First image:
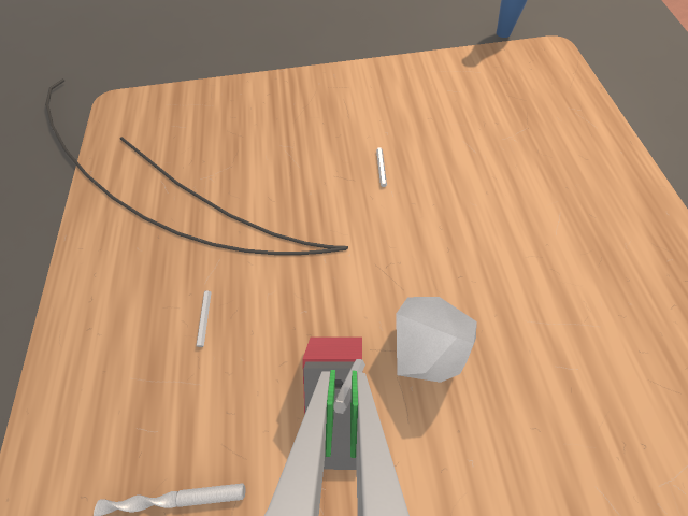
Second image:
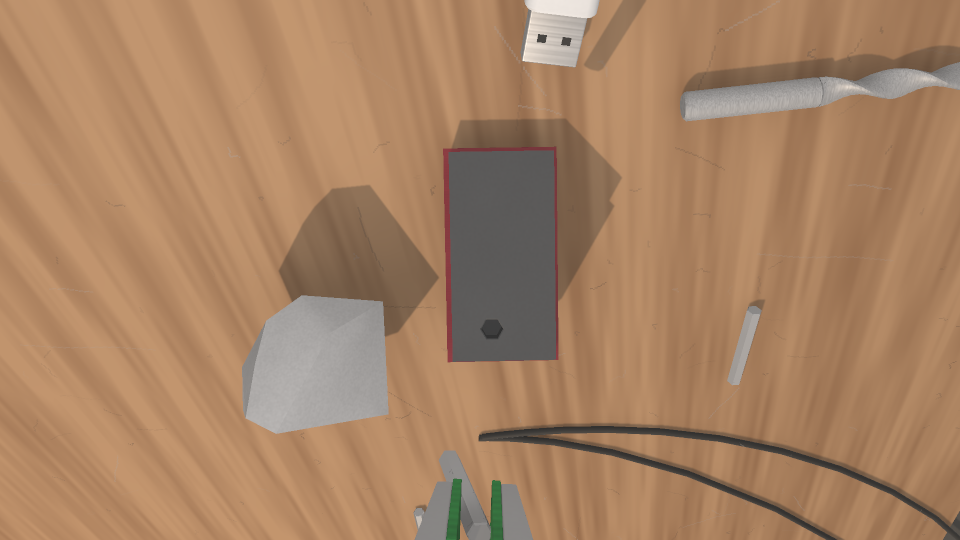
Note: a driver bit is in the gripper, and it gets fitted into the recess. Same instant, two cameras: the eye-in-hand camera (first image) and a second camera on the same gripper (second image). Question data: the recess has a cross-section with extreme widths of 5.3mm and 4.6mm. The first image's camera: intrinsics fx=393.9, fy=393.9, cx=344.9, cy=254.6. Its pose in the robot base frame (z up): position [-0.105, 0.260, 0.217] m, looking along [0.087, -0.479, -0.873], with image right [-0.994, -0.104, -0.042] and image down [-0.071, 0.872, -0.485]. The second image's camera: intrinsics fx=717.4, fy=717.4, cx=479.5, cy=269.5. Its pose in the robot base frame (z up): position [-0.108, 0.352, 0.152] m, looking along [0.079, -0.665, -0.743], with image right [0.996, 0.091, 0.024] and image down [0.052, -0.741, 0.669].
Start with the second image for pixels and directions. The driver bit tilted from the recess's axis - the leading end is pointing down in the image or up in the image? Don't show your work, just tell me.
up

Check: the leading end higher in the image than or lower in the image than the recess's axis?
lower

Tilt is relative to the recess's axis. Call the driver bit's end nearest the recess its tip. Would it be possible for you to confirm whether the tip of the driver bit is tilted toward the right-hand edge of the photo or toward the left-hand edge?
It is tilted toward the left-hand edge.

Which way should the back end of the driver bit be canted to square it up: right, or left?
It should be canted left.
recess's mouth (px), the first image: (338, 384)
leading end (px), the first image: (359, 363)
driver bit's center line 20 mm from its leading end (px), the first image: (348, 387)
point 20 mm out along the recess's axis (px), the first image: (335, 408)
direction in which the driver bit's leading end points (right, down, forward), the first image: [0.21, -0.11, 0.97]
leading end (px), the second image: (449, 459)
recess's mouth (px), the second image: (492, 329)
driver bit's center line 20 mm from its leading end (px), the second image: (465, 500)
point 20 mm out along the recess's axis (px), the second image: (495, 343)
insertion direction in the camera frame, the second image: [-0.02, -0.07, 1.00]
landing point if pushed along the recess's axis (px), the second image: (452, 421)
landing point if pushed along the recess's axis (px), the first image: (359, 337)

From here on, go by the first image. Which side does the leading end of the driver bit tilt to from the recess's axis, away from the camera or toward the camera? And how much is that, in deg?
away, 1°

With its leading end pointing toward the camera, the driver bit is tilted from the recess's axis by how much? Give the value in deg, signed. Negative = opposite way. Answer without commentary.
-1
